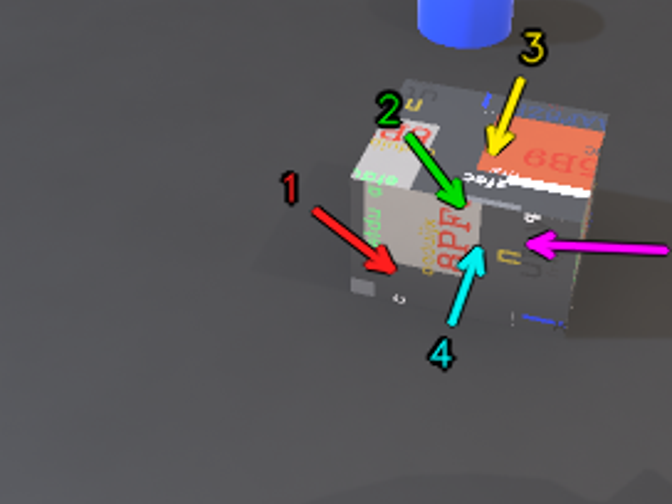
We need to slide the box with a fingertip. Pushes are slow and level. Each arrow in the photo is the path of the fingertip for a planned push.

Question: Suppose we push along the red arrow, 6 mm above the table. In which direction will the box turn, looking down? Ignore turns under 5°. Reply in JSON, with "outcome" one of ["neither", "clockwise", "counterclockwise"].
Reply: {"outcome": "counterclockwise"}
